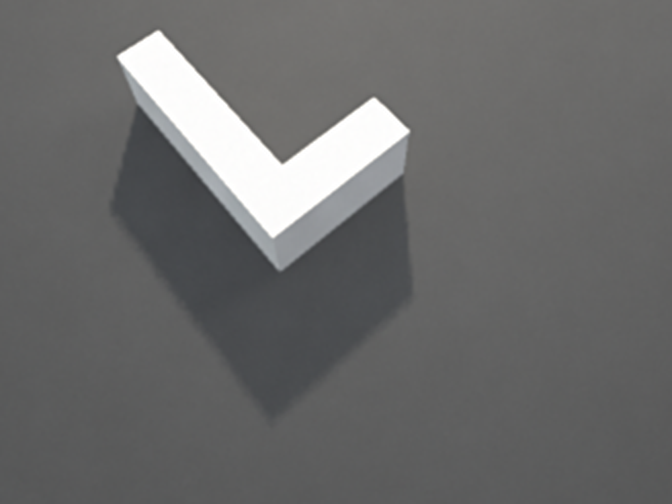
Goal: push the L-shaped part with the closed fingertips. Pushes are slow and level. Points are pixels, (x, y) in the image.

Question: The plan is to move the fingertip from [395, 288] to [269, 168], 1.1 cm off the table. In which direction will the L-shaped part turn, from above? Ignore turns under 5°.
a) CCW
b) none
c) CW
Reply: b
